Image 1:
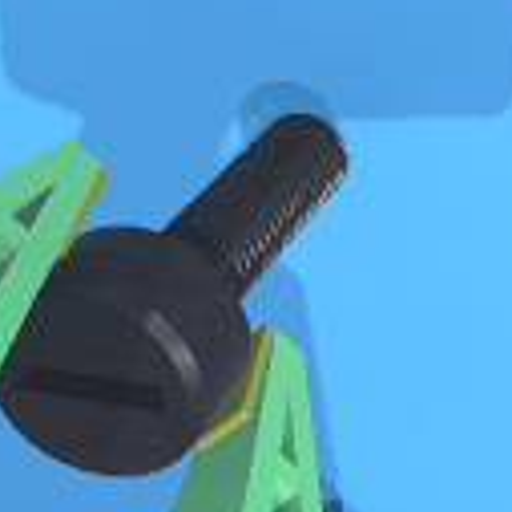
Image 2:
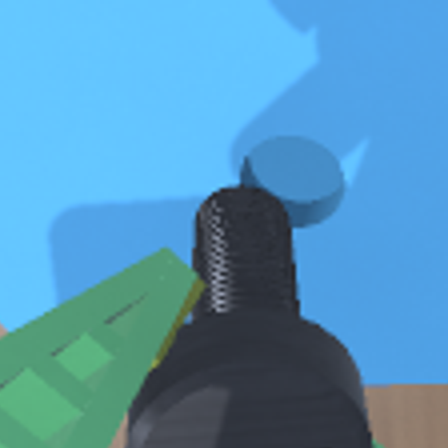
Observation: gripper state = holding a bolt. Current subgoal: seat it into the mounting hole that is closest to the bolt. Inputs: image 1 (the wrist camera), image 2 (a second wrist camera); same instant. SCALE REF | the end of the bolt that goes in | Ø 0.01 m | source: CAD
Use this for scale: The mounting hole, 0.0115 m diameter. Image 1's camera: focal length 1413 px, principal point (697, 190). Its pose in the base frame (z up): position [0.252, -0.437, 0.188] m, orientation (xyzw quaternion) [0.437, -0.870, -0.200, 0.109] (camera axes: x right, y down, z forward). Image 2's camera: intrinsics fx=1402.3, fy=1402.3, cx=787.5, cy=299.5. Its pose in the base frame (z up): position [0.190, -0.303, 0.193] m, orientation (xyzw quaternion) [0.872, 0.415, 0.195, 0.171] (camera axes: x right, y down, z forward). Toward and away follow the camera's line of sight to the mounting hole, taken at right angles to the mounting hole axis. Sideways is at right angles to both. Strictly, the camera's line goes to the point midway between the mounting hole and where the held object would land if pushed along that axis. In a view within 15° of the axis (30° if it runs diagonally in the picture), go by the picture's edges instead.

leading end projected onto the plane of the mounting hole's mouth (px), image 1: (325, 119)
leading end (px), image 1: (307, 152)
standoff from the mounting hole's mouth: 9.1 mm
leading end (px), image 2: (242, 224)
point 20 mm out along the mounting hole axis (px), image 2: (272, 258)
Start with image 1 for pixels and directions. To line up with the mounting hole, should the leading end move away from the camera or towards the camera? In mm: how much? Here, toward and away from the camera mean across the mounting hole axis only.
away, 3.1 mm
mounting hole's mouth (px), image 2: (293, 182)
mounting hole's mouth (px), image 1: (287, 126)
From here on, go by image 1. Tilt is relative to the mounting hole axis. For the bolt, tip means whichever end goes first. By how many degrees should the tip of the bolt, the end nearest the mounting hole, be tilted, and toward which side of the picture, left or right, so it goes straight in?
8° to the left
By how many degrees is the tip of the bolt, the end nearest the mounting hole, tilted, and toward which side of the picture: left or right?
8° to the right
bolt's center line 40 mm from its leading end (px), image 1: (130, 340)
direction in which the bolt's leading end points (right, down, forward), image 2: [-0.34, -0.46, 0.82]
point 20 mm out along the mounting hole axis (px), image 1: (240, 204)
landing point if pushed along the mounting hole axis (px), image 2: (253, 191)
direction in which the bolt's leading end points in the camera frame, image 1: [0.13, -0.42, 0.90]
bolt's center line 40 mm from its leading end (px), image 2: (250, 421)
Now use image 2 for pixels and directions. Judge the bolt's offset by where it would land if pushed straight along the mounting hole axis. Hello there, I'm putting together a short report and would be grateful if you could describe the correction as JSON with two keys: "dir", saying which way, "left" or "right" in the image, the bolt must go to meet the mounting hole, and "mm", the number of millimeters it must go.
{"dir": "right", "mm": 3.8}
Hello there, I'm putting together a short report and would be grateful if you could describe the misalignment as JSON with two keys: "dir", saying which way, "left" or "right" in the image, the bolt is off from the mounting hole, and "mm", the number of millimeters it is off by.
{"dir": "left", "mm": 3.8}
